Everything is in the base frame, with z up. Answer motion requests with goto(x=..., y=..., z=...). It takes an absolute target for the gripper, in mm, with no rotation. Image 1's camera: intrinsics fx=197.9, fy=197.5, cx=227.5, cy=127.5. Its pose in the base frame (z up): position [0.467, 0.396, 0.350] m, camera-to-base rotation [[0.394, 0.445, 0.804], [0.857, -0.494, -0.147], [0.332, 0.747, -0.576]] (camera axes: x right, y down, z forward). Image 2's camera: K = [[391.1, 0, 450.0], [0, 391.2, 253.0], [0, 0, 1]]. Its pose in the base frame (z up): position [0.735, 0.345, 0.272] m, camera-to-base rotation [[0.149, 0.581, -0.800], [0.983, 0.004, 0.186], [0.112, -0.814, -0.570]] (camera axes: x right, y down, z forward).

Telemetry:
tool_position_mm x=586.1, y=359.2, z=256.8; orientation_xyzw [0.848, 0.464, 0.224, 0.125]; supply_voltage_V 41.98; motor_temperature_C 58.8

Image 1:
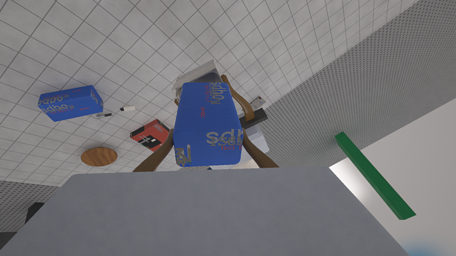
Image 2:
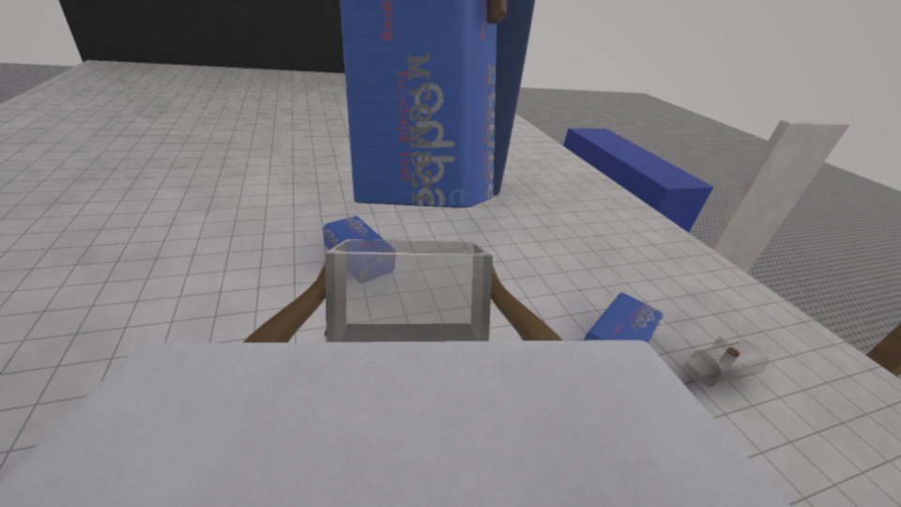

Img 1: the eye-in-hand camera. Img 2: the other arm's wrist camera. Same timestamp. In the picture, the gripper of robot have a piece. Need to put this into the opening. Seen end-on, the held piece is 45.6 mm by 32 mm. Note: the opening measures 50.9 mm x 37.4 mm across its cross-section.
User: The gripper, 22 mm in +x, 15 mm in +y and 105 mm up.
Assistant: goto(x=608.1, y=374.2, z=361.8)
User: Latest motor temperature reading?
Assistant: 58.8 C
